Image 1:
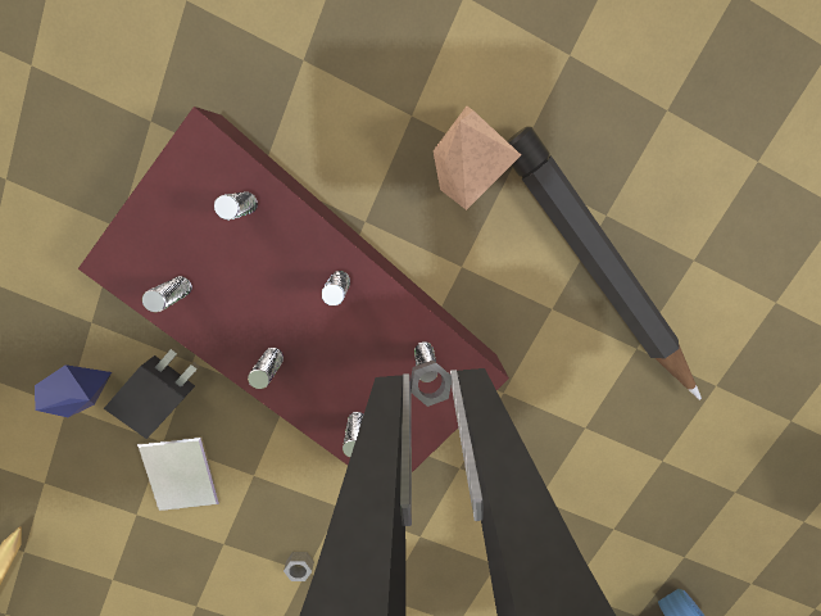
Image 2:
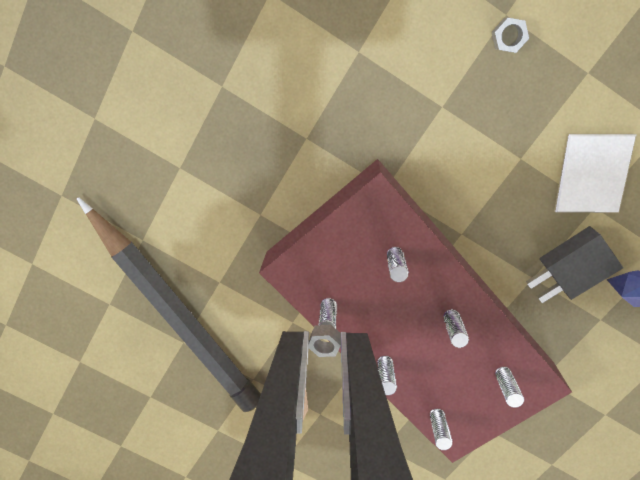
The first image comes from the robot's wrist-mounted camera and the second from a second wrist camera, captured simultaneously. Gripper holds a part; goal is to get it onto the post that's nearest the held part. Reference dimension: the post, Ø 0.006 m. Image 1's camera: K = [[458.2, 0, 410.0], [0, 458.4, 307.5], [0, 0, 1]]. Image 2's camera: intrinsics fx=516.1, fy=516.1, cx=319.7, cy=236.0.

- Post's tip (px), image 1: x=427, y=372
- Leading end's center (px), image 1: x=428, y=380
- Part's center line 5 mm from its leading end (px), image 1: x=431, y=384
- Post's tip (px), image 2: x=327, y=328
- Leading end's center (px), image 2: x=326, y=334
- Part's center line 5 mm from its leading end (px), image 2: x=324, y=346
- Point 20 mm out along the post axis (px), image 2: x=324, y=363
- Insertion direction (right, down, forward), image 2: [0.05, -0.37, 0.93]
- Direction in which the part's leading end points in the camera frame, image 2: [0.15, -0.58, 0.80]
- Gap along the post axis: 4 mm
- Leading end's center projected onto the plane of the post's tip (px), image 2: x=326, y=327
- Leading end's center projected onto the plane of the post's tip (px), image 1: x=427, y=373
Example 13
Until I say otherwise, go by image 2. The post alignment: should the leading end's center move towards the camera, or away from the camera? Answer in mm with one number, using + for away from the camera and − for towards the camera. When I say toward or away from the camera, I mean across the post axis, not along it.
0
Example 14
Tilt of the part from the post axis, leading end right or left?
Right
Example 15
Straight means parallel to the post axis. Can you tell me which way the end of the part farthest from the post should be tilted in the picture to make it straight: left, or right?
Right
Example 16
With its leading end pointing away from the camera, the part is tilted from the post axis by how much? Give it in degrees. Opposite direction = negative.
-14
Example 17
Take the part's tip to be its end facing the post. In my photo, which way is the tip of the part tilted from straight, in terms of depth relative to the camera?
Toward the camera
